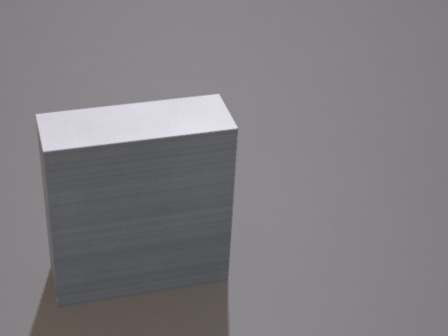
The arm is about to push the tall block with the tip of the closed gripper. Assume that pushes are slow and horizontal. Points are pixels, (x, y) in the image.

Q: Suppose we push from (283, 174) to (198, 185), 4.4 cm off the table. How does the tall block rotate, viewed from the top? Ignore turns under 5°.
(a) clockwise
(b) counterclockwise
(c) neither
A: a
